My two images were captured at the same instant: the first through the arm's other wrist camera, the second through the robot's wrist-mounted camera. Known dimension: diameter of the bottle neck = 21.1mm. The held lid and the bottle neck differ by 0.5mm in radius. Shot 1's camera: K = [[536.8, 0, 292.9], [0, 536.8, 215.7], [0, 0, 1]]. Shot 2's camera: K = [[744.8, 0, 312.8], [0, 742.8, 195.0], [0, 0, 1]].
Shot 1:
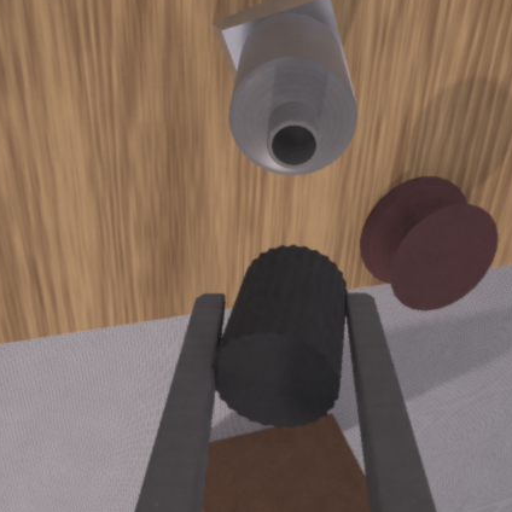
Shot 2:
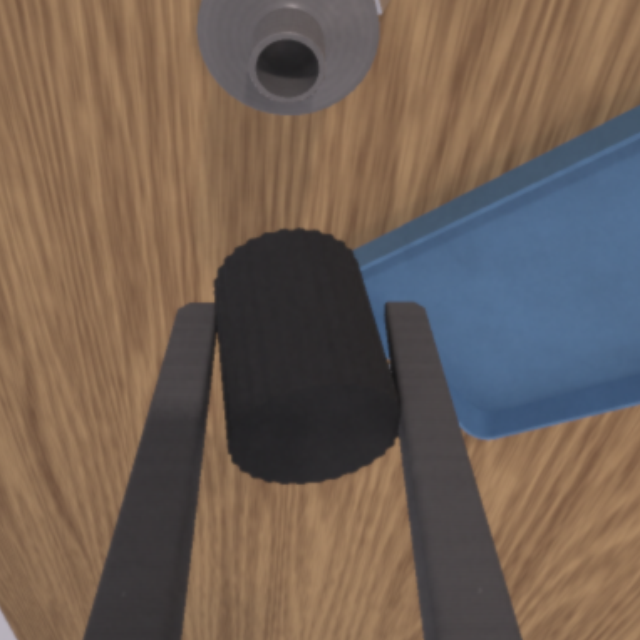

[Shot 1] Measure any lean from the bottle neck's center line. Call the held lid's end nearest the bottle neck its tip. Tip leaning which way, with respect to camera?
Away from the camera.
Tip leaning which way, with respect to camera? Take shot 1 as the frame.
Away from the camera.
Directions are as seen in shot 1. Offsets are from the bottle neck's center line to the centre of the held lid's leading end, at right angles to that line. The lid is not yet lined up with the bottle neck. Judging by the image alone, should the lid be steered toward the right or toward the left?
Toward the right
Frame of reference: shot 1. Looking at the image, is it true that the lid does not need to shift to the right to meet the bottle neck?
No
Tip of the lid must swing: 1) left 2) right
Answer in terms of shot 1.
1
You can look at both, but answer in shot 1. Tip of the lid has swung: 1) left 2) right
2
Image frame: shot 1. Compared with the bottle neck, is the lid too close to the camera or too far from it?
Too close
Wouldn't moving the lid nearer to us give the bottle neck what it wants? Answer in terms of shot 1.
No
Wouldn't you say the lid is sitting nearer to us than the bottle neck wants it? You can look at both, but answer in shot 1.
Yes
